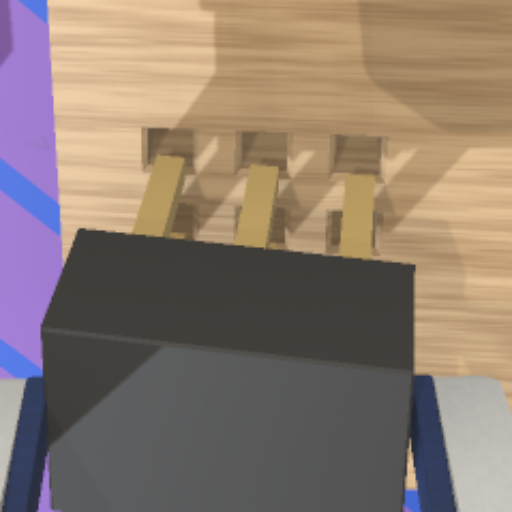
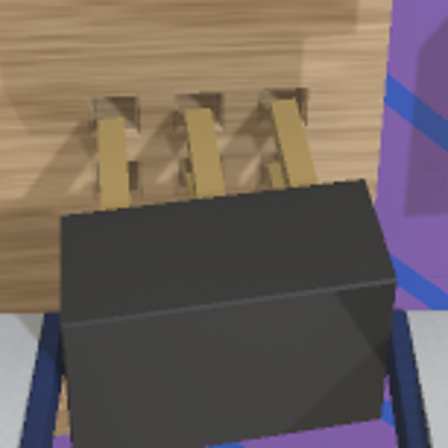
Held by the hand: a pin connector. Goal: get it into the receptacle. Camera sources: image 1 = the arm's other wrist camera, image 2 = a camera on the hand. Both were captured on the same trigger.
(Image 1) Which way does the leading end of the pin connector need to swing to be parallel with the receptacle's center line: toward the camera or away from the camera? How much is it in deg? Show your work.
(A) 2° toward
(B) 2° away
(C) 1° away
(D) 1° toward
Leading end at (263, 215)
30 mm back along its center line: (227, 418)
If it were straight, that would be at (251, 427)
The difference has a component of 6.1 px toward the camera
At about 6.97 px/mm, that's 6.1 / 6.97 = 0.9 mm
Its back end leans asin(0.9 / 30) = 2° that way, so its leading end points away from the camera
Answer: A

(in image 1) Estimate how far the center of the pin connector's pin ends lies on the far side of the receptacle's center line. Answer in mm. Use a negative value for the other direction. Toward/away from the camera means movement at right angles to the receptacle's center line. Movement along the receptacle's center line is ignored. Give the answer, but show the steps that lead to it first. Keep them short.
Image 1: leading end at (263, 215), receptacle at (263, 192)
Image 2: leading end at (198, 150), receptacle at (199, 145)
Let g be the gap along the axis, d the offset away from image 1's camera, and s the offset to the right in image 1
s ≈ 0.3 mm
In image 1 it looks 2.8 mm out along the axis: 0.67 g + 0.74 d = 2.8
In image 2 it looks 0.7 mm out along the axis: 0.7 g - 0.71 d - 0.04 s = 0.7
Solving: g = 2.5 mm, d = 1.5 mm
Answer: 1.5

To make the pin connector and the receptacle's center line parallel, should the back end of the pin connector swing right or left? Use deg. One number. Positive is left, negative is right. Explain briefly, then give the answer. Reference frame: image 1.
Leading end at (263, 215)
30 mm back along its center line: (227, 418)
If it were straight, that would be at (251, 427)
The difference has a component of 24.2 px left
At about 9.65 px/mm, that's 24.2 / 9.65 = 2.5 mm
Its back end leans asin(2.5 / 30) = 5° that way, so its leading end points right
Answer: -5
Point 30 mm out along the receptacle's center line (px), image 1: (250, 395)
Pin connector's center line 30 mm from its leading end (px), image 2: (228, 350)
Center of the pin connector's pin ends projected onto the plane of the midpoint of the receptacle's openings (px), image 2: (197, 137)
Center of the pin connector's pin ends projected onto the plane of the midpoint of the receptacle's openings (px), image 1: (264, 201)
